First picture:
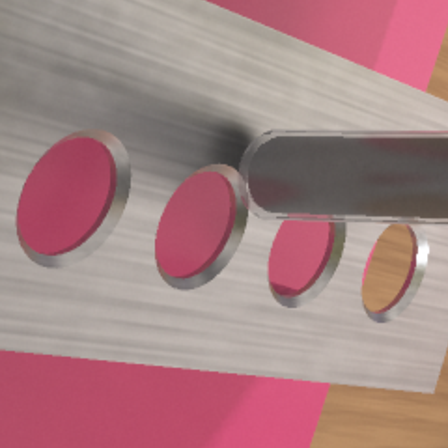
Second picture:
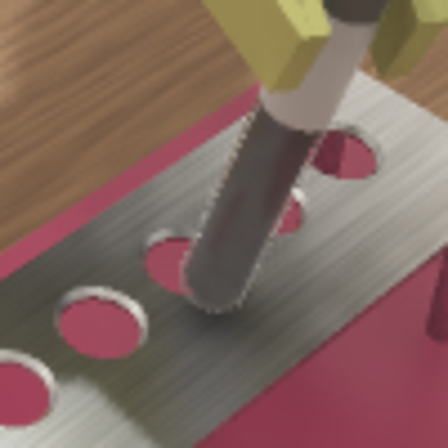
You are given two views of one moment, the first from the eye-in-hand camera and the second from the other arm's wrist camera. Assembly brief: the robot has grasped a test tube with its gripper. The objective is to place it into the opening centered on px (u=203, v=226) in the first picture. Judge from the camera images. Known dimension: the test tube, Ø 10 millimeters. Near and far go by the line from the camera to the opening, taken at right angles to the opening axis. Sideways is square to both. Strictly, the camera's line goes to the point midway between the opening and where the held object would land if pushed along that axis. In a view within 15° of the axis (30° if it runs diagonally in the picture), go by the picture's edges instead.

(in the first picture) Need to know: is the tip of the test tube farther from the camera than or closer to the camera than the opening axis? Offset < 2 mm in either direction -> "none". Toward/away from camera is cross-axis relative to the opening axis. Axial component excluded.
farther
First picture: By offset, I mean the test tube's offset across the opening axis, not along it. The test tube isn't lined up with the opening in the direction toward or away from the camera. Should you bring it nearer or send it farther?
Nearer
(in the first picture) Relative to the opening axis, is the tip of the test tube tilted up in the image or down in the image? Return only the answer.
down
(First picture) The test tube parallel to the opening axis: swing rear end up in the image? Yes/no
no
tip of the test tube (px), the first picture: (265,174)
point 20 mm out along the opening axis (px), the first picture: (341,267)
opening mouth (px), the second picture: (185,260)
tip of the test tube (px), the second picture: (209,287)
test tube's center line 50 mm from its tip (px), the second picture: (317,57)
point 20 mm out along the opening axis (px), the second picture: (202,163)
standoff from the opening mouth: 2.7 mm
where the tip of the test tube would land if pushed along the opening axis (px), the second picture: (207,300)
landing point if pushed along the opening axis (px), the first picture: (247,169)
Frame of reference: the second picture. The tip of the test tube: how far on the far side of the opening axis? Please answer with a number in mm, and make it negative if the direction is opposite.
-7.0
